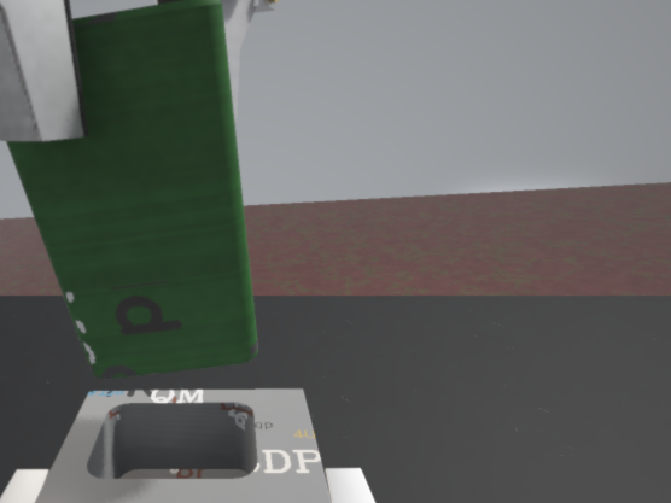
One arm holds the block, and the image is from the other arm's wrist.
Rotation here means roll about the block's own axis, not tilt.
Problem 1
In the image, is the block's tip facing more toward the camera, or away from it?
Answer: Away
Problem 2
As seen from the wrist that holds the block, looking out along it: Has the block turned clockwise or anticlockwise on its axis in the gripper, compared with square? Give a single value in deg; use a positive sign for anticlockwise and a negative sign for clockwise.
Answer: 29.1
